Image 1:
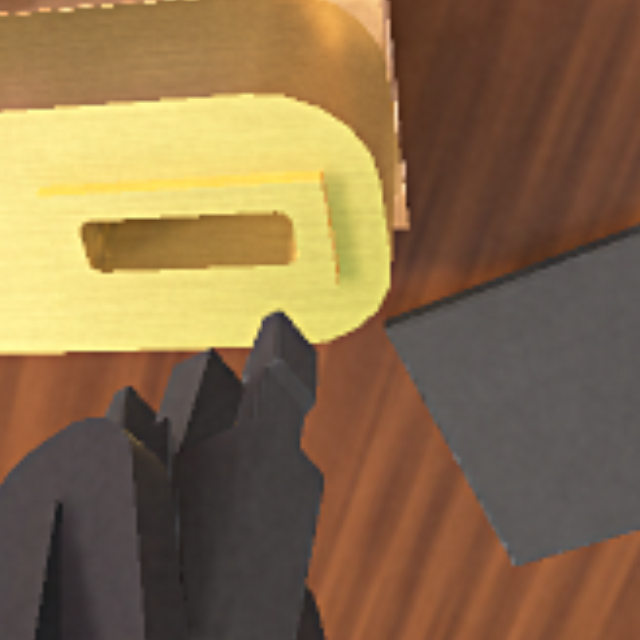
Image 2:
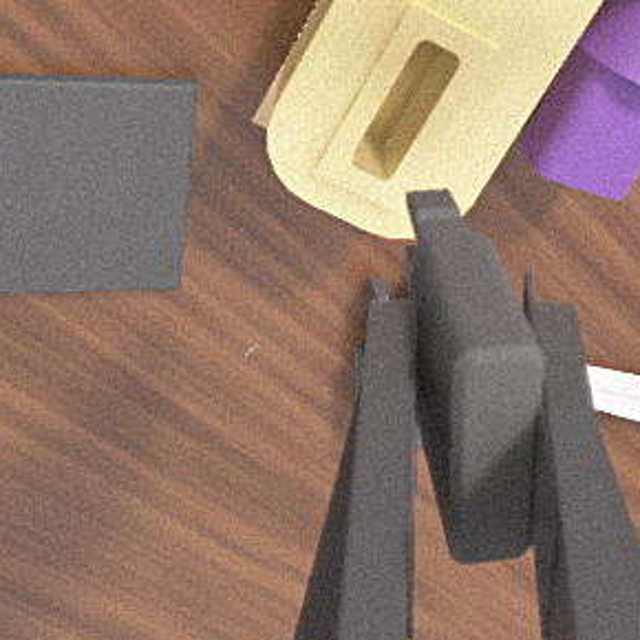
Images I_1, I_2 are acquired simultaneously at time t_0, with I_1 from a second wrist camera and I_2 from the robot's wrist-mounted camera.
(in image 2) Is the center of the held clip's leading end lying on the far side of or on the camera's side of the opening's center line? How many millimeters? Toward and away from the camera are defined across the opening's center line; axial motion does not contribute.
10 mm to the far side
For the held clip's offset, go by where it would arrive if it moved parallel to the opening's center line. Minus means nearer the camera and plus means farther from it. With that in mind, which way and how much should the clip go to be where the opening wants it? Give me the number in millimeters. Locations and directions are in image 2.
-10 mm
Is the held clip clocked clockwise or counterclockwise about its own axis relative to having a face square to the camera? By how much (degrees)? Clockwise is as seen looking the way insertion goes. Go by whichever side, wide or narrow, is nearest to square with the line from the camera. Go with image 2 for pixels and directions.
17° clockwise
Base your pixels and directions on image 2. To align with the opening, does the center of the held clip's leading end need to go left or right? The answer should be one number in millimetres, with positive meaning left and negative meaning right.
1
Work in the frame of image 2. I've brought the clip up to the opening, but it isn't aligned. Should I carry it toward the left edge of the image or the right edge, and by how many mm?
The left edge, 1 mm
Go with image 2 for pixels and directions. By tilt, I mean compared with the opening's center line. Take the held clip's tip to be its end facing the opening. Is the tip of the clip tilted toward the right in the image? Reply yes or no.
no
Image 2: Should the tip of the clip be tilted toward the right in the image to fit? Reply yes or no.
yes
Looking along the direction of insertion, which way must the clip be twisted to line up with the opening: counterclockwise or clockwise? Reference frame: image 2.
clockwise
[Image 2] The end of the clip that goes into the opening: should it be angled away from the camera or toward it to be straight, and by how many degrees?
Away from the camera, 2°
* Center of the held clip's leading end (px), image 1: (213, 375)
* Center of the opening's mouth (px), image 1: (187, 243)
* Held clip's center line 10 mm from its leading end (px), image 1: (191, 448)
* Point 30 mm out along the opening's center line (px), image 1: (141, 450)
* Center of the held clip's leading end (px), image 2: (426, 256)
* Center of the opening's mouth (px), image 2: (404, 111)
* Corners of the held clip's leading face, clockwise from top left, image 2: (404, 190), (450, 187), (447, 318), (404, 322)
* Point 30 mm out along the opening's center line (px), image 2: (413, 200)
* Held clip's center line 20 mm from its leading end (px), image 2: (456, 345)
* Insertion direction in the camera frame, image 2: [-0.07, -0.34, 0.94]
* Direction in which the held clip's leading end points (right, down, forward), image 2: [-0.18, -0.36, 0.92]
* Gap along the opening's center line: 27 mm
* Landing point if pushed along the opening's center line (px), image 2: (417, 170)
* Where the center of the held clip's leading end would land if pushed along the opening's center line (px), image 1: (247, 192)
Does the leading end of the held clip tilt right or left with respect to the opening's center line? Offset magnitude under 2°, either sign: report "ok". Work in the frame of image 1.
Right
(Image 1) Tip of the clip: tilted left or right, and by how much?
Right by 4°
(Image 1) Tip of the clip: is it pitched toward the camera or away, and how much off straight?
Away, 5°
